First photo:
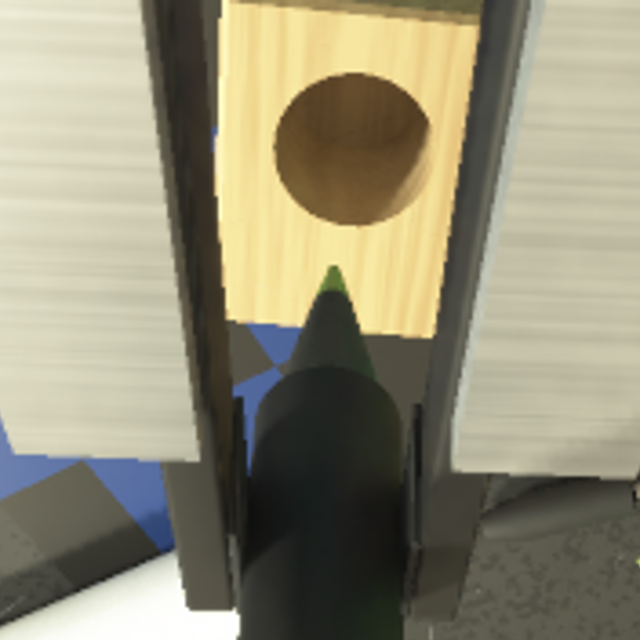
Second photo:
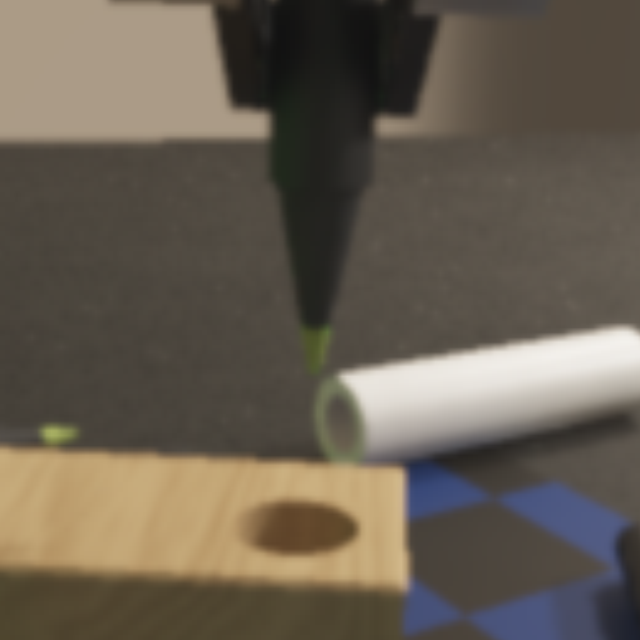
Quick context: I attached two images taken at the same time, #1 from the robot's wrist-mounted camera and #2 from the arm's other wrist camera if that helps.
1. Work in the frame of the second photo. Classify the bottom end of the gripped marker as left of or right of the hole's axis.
right

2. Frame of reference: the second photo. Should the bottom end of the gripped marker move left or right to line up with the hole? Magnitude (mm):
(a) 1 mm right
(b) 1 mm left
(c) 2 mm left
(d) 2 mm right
c

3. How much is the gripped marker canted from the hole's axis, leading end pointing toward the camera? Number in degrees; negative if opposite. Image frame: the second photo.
0
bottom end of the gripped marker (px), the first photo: [333, 270]
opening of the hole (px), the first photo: [354, 152]
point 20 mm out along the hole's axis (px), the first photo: [352, 230]
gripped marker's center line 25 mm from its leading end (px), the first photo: [329, 387]
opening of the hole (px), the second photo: [295, 526]
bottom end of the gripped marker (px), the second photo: [313, 371]
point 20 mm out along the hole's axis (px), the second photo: [298, 420]
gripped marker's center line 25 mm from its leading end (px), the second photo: [319, 229]
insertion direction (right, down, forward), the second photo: [-0.04, 0.97, 0.25]
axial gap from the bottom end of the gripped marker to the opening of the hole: 29 mm
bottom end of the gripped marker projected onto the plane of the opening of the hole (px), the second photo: [308, 525]
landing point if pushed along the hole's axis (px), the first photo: [337, 155]
